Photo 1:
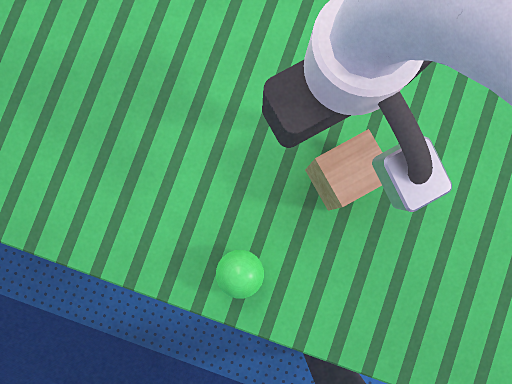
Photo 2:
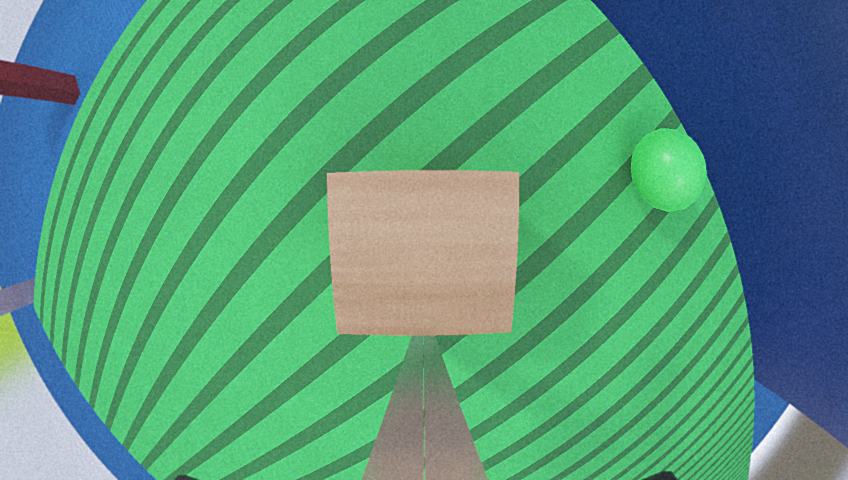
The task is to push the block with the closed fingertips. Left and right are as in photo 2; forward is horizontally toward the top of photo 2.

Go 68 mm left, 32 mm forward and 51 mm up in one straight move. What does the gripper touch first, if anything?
Nothing
